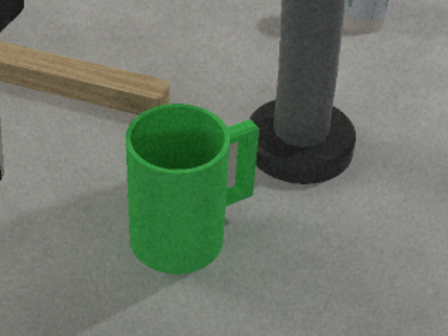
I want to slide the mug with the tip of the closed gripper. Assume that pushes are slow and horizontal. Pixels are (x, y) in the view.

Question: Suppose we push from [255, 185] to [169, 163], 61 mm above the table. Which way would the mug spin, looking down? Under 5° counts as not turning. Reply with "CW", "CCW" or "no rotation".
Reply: CCW
